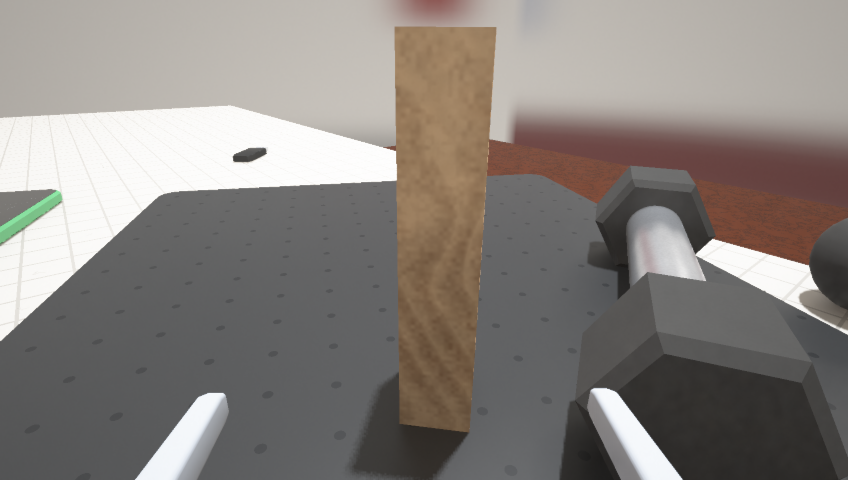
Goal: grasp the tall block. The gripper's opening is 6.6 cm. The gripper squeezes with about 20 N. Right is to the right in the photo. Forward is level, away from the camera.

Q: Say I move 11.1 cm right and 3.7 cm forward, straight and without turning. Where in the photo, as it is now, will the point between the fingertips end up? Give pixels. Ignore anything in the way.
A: [839, 302]

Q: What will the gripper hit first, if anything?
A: The dumbbell
